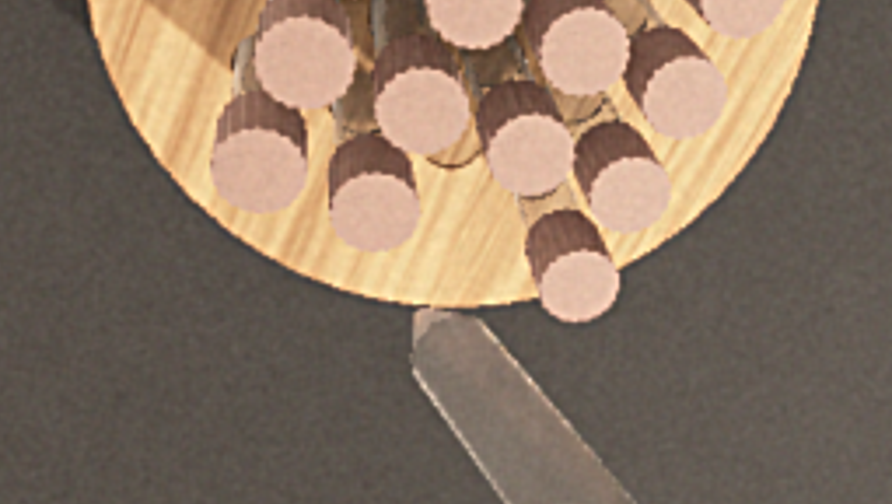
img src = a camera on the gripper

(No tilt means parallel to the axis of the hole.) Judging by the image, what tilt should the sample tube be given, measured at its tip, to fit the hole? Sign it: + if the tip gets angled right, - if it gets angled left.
16°
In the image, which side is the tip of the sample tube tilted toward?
Left
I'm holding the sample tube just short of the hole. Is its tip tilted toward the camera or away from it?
Toward the camera.
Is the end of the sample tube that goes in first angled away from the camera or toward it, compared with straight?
toward
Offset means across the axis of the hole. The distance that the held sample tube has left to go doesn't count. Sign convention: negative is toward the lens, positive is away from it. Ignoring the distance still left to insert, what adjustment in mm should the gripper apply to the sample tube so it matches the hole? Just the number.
6.1
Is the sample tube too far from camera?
No
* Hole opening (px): [451, 139]
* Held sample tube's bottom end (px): [423, 316]
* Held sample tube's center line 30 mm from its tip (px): [547, 475]
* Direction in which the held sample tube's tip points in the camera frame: [-0.50, -0.45, 0.74]
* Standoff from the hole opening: 58.7 mm
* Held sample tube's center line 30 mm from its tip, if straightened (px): [453, 497]
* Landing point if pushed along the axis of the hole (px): [390, 113]
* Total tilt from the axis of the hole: 16 degrees
